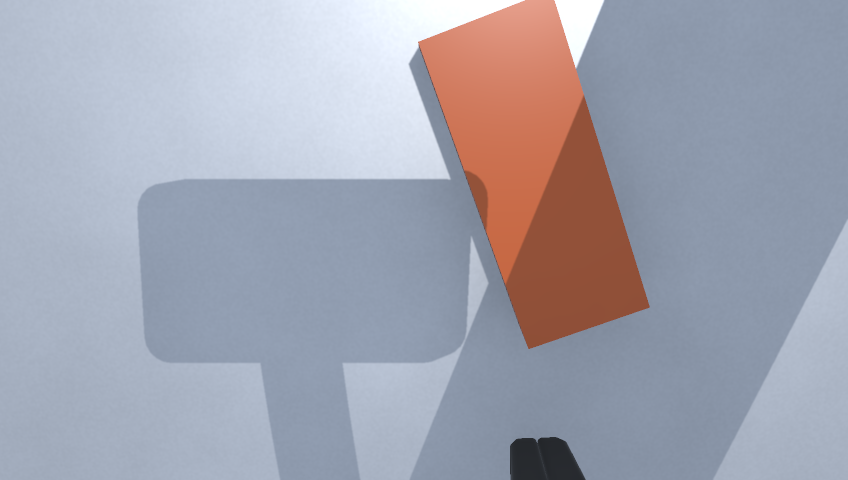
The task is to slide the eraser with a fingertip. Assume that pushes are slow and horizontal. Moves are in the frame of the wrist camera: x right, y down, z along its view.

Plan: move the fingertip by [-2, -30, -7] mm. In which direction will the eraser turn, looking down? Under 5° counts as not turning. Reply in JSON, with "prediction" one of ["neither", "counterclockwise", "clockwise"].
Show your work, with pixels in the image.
The push goes from [536, 449] to [533, 293].
In the image, it goes mostly up.
The center of mass is at [533, 175].
The push's line passes through the center of mass.
Pushing up, through the center of mass, slides it with almost no turn.
Answer: {"prediction": "neither"}

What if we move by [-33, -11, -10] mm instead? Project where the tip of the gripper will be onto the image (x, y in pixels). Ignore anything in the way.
[361, 404]
